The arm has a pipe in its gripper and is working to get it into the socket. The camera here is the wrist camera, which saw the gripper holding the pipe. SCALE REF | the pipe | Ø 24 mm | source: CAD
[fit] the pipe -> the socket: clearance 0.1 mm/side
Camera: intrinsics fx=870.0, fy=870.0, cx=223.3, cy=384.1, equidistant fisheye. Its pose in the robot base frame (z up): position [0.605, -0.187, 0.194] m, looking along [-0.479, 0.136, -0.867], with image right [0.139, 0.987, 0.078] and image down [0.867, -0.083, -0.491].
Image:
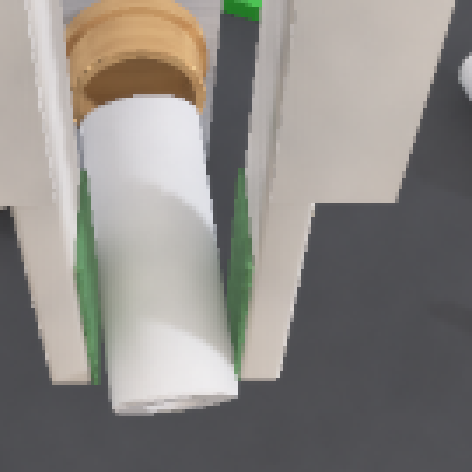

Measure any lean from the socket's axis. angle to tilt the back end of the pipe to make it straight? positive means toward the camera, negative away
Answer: +21°
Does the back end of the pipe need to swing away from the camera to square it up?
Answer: No
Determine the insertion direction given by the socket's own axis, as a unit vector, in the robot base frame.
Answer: [-1.00, 0.00, 0.00]
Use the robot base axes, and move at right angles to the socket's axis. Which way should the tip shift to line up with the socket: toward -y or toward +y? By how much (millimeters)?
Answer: 0 mm
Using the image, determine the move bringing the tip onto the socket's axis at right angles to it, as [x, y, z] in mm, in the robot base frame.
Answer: [0.0, 0.1, 0.0]
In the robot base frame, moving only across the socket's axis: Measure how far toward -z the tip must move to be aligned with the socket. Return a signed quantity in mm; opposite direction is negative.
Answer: 0
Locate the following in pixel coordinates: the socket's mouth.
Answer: (137, 102)
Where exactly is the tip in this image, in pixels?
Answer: (139, 122)
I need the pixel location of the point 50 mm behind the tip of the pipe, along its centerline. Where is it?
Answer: (170, 362)
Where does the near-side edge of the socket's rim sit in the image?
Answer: (132, 58)
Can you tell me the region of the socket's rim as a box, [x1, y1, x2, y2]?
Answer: [79, 58, 195, 143]
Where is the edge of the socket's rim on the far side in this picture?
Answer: (142, 143)
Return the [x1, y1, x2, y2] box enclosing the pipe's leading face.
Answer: [81, 95, 197, 146]
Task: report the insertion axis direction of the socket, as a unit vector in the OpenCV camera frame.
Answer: [-0.14, -0.87, 0.48]
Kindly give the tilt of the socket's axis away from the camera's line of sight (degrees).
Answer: 42 degrees
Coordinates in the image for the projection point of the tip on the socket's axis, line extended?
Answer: (140, 122)
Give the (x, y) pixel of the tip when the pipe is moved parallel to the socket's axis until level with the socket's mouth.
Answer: (137, 102)
